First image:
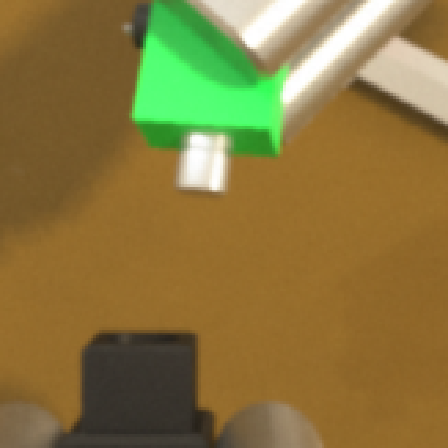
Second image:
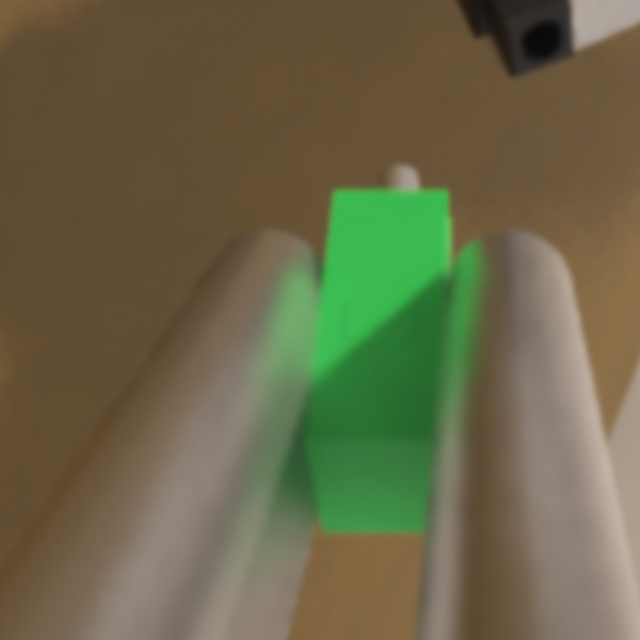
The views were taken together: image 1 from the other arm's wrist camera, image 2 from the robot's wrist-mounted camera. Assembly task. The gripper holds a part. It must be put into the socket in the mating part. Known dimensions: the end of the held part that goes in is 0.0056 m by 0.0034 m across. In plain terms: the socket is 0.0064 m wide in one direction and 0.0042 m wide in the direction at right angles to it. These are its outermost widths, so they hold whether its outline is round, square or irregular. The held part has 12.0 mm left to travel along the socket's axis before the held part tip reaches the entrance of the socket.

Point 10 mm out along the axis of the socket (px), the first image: x=143, y=223
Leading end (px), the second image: x=399, y=183
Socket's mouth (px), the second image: x=542, y=41
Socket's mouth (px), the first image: x=142, y=338
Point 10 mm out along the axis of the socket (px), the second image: x=582, y=119
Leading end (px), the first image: x=199, y=192
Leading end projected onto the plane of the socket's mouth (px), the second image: x=362, y=81
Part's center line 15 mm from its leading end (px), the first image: x=217, y=64

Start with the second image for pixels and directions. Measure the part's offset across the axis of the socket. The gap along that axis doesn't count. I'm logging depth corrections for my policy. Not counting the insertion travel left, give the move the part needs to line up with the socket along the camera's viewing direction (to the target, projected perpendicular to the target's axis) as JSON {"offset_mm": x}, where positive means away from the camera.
{"offset_mm": 6.1}

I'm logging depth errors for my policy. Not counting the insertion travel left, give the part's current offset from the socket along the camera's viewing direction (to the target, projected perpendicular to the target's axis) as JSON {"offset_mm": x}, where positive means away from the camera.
{"offset_mm": -6.1}
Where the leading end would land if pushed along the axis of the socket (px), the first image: x=198, y=305

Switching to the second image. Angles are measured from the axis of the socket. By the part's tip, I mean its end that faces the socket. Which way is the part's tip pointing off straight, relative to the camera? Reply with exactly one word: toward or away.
away

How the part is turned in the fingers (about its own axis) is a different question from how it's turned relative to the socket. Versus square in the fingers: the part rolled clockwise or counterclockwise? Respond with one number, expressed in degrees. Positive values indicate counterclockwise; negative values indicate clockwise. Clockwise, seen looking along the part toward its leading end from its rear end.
0.0

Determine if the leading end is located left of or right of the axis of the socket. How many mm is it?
Left, 17.5 mm

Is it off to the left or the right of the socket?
left
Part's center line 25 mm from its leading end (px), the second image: x=379, y=471

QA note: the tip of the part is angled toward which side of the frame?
Right

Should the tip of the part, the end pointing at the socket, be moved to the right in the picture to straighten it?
No
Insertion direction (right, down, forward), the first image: [0.00, 1.00, -0.06]

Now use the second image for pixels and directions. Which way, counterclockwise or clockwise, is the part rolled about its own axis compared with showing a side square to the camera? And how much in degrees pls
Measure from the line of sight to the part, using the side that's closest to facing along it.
Counterclockwise, 5.0°

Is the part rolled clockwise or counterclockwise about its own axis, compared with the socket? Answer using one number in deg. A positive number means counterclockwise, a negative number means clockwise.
-6.7
